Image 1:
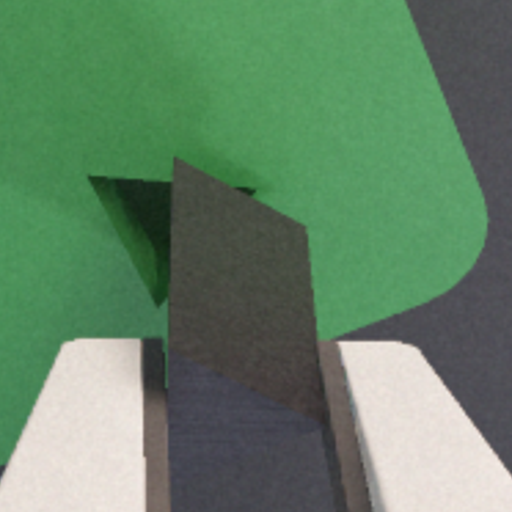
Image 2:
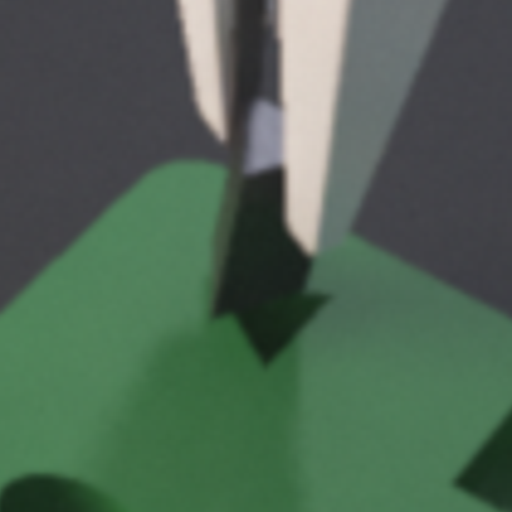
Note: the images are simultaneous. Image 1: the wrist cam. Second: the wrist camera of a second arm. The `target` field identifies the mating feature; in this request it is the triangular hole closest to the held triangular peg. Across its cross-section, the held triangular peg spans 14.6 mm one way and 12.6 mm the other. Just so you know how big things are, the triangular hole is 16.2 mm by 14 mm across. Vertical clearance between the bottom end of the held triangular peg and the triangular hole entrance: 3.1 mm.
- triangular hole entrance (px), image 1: x=167, y=225
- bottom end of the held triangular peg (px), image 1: x=216, y=223
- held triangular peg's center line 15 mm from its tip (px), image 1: x=217, y=323
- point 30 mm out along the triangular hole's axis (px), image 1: x=177, y=410
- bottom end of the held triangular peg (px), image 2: x=243, y=283
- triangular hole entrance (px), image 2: x=271, y=315
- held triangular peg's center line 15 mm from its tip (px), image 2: x=261, y=206
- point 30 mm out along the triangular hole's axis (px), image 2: x=286, y=158
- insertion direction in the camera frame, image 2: [0.03, 0.76, 0.65]
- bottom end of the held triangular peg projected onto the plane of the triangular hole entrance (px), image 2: x=241, y=298
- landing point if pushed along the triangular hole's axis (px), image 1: x=214, y=207
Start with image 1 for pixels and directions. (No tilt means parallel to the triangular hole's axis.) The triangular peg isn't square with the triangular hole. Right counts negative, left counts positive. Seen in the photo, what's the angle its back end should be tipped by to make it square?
-3°
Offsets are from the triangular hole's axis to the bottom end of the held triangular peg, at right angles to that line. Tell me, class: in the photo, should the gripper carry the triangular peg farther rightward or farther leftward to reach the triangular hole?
It should carry it farther leftward.
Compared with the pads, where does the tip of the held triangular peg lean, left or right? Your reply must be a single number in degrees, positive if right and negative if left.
+2
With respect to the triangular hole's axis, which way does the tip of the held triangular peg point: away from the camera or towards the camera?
towards
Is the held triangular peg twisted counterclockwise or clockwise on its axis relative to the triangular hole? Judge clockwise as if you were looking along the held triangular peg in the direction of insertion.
clockwise
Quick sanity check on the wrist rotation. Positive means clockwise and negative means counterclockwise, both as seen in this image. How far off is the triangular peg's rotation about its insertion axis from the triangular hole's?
26°
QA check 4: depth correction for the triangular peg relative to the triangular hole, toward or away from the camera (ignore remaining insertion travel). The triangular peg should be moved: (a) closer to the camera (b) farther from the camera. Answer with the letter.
b
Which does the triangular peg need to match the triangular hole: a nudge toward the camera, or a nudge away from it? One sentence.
It needs a nudge away from the camera.
